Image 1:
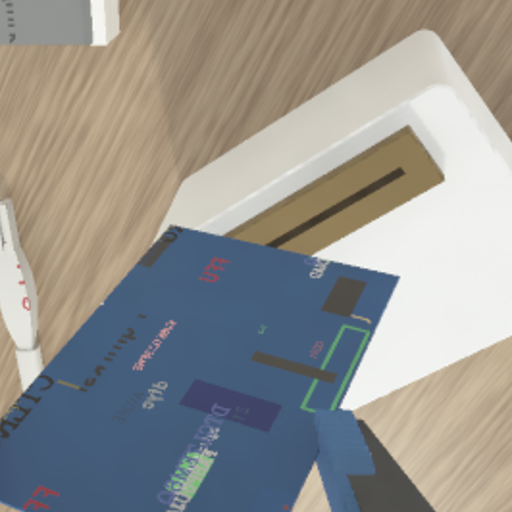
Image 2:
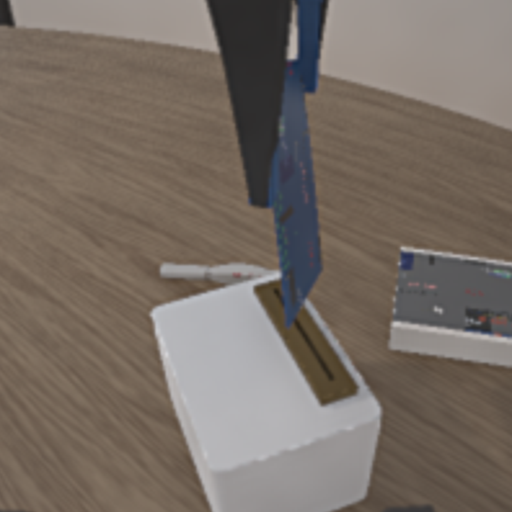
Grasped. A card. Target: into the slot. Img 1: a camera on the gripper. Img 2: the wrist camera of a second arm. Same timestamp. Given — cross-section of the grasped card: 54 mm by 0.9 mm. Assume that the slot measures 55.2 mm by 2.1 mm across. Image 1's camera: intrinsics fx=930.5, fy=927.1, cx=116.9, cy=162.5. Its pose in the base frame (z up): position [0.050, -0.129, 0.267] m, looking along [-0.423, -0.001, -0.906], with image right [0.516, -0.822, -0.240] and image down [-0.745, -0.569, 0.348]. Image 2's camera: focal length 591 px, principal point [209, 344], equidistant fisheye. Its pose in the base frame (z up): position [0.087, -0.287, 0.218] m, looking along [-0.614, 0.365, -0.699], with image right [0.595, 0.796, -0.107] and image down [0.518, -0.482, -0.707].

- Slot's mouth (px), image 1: [301, 229]
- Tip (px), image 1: [278, 249]
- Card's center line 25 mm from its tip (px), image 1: [236, 313]
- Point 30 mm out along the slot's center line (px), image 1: [292, 288]
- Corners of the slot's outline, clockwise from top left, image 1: [206, 278], [399, 167], [404, 174], [211, 285]
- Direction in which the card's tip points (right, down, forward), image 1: [0.48, -0.45, 0.75]
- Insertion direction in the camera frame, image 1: [0.24, -0.35, 0.91]
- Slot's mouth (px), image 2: [301, 330]
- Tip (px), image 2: [306, 296]
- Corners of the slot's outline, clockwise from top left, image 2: [272, 289], [277, 288], [335, 378], [330, 380]
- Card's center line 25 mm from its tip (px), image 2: [300, 232]
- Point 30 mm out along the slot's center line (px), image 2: [301, 268]
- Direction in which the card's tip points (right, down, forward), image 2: [0.15, 0.88, 0.45]
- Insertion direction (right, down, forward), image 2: [0.11, 0.71, 0.70]
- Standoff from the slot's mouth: 14 mm
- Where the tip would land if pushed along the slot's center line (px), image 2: [306, 324]
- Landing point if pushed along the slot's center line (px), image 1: [283, 224]

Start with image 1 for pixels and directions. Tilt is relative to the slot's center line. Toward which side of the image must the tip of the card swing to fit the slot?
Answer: Left

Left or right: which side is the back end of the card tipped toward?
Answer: Left

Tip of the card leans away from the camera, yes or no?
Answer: No

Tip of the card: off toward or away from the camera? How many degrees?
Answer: Toward, 10°

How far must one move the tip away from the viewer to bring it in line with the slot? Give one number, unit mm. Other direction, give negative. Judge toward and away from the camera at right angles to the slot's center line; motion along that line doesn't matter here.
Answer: 0

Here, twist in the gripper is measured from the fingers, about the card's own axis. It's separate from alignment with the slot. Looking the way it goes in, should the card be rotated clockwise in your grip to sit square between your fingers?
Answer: Yes

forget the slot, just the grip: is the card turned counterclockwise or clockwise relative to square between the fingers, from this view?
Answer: counterclockwise

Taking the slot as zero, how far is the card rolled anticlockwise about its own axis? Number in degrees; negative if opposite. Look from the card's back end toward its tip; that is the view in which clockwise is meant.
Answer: -37

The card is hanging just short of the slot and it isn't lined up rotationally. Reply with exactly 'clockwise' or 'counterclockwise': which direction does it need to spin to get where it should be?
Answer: counterclockwise

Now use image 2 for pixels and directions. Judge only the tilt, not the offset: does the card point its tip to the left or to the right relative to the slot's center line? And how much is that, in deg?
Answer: 5° right

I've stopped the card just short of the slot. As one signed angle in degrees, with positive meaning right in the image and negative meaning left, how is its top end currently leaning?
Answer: -5°

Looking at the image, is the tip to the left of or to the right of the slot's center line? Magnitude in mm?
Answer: 2 mm right

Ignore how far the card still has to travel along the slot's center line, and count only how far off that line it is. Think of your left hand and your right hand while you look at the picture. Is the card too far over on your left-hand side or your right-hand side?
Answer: It's too far over on the right-hand side.

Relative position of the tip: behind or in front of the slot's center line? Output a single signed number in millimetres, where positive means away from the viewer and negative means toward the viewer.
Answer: 4

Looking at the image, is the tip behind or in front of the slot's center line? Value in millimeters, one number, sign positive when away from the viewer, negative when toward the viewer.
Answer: 4
